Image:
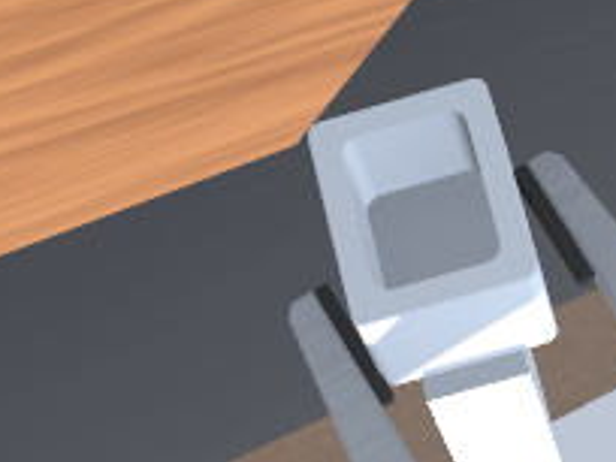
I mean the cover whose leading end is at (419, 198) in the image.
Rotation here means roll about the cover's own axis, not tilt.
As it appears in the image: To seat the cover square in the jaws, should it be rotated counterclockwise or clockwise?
counterclockwise
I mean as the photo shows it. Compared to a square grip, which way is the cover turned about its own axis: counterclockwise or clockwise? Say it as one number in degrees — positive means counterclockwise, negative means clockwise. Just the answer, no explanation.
-17
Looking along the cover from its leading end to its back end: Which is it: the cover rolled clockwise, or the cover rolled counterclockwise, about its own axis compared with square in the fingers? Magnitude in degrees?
clockwise, 17°
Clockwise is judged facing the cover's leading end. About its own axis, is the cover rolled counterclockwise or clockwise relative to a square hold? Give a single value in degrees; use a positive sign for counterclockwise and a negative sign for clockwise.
-17
